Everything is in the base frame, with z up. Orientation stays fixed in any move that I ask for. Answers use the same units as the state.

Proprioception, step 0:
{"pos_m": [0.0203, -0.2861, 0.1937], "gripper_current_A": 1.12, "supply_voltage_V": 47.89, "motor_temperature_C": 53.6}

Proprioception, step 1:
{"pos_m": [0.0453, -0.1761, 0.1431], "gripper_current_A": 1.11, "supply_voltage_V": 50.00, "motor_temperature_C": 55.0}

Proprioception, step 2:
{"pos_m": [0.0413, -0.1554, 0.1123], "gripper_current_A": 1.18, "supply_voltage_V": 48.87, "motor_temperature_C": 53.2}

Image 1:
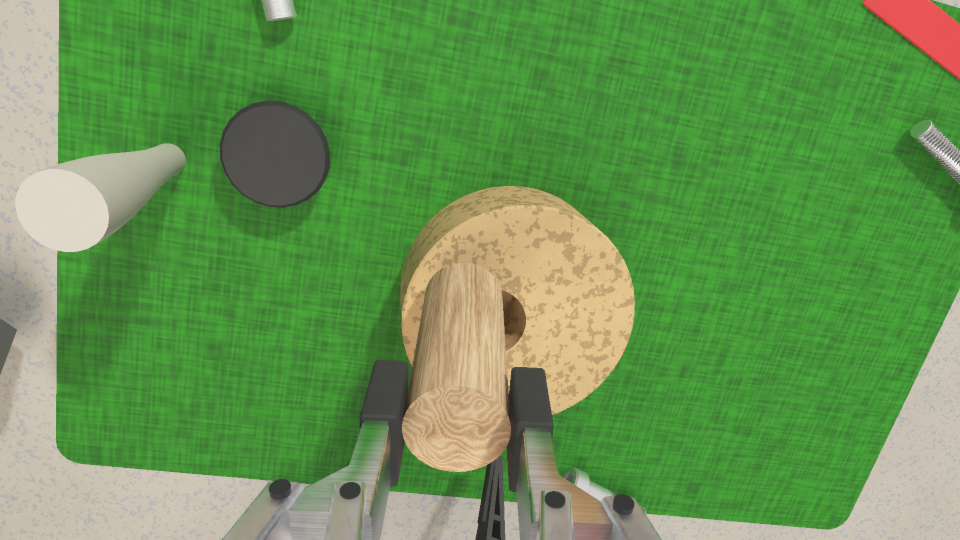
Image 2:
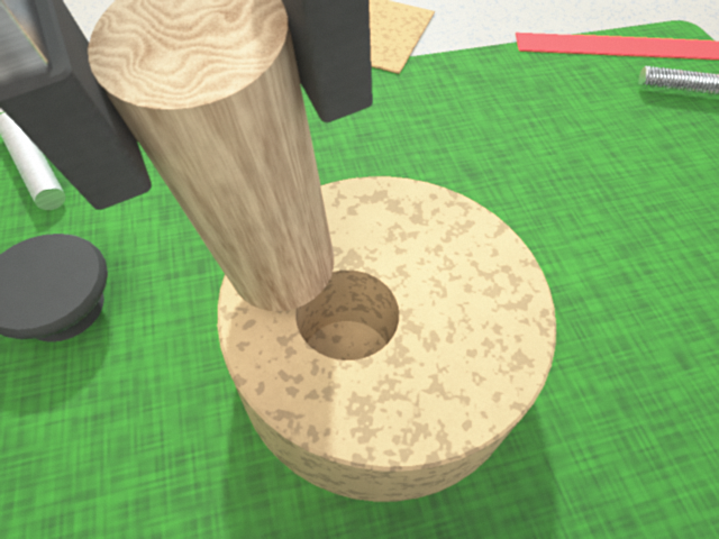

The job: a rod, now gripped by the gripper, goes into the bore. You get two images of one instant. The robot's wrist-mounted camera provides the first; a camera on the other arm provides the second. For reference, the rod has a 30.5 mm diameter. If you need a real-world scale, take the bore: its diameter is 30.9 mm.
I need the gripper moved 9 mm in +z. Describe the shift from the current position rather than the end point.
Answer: [0.0000, 0.0000, 0.0090]
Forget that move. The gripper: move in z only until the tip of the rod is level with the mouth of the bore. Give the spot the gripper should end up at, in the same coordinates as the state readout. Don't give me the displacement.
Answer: [0.0413, -0.1554, 0.1001]
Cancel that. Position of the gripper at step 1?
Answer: [0.0453, -0.1761, 0.1431]
